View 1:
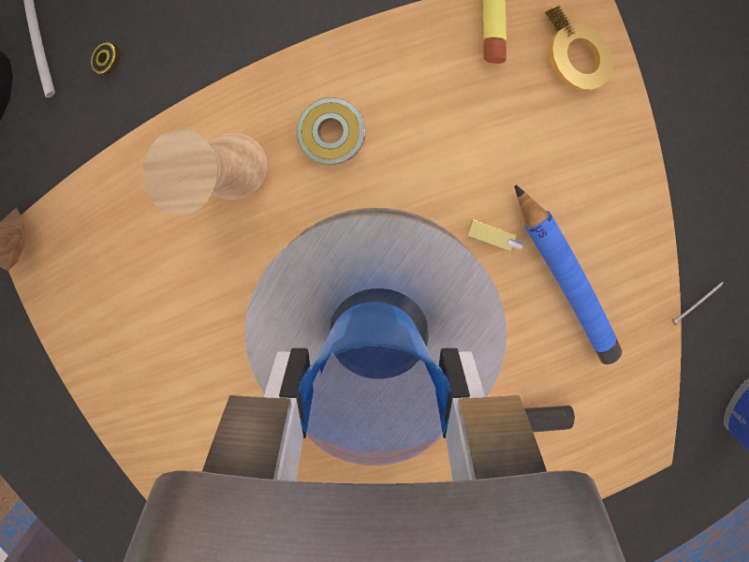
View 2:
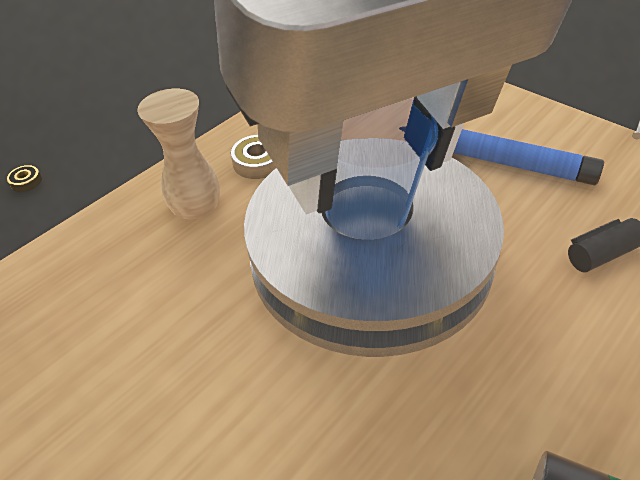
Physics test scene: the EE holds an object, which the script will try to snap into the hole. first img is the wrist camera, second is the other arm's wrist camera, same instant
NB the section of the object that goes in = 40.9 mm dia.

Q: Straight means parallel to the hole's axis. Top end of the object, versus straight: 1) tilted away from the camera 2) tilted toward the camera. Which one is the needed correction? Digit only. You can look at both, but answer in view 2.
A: 1

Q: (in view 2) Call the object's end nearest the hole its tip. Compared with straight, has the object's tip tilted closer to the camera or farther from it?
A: Farther from the camera.

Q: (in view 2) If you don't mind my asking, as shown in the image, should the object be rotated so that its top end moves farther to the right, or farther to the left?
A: Its top end should move 2° farther to the left.

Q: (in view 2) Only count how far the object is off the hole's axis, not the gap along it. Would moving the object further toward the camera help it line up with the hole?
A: No

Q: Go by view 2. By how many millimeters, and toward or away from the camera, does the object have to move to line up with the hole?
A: 3.3 mm away from the camera.
